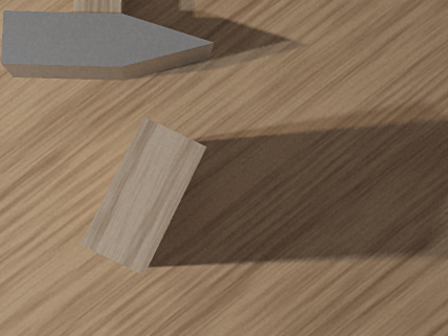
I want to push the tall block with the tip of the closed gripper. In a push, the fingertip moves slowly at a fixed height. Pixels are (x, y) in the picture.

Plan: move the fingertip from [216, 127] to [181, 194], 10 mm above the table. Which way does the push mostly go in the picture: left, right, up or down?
down

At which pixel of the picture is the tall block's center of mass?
[146, 201]

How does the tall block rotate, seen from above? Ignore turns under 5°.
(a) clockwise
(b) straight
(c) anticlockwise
a
